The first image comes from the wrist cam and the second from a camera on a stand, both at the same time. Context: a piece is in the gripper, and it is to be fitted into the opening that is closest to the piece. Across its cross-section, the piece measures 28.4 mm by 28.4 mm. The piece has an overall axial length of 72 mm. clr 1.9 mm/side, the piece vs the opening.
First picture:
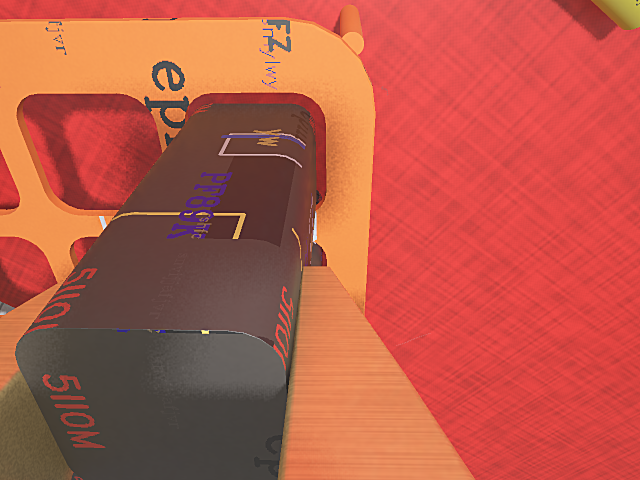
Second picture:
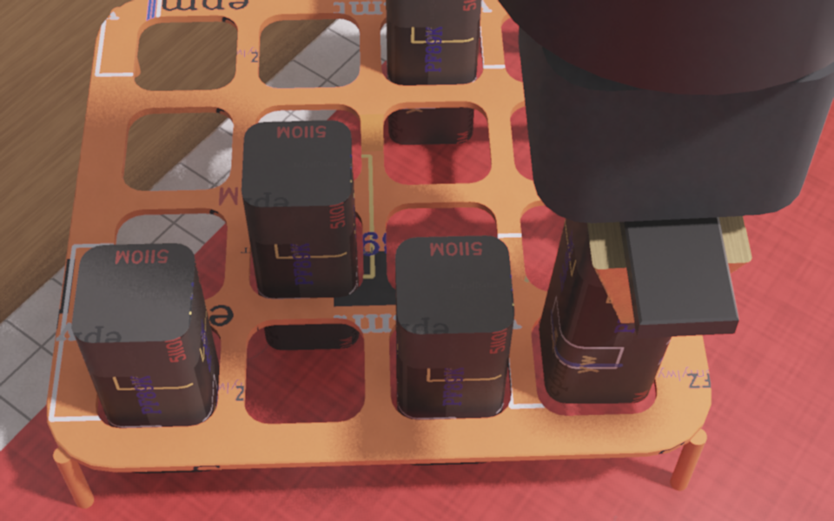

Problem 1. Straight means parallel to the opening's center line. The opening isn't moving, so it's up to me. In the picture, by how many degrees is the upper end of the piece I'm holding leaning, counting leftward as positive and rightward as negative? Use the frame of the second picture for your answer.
-2.5°

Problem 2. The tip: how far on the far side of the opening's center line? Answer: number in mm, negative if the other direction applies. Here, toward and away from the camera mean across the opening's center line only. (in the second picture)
0.4

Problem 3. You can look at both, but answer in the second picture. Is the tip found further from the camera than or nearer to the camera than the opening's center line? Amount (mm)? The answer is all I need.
further, 0.4 mm
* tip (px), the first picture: x=255, y=163
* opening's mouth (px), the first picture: x=258, y=159
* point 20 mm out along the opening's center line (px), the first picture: x=246, y=203
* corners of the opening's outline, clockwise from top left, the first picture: x=179, y=92, x=325, y=92, x=326, y=216, x=201, y=216
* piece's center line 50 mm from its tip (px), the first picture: x=208, y=299
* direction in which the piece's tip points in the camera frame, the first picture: [0.04, -0.55, 0.84]
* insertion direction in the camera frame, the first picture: [0.03, -0.59, 0.81]
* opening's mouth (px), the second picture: x=593, y=361
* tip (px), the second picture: x=593, y=357
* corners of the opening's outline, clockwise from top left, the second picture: x=528, y=312, x=644, y=309, x=660, y=413, x=539, y=416
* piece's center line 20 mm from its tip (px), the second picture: x=606, y=317
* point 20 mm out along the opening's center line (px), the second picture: x=602, y=323
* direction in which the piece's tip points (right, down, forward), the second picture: [-0.06, 0.57, 0.82]
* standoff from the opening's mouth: 1.8 mm
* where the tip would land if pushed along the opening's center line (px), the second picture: x=593, y=360
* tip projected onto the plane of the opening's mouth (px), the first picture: x=256, y=159

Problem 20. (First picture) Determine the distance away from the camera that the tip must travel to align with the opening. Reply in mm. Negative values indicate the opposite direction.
-0.2
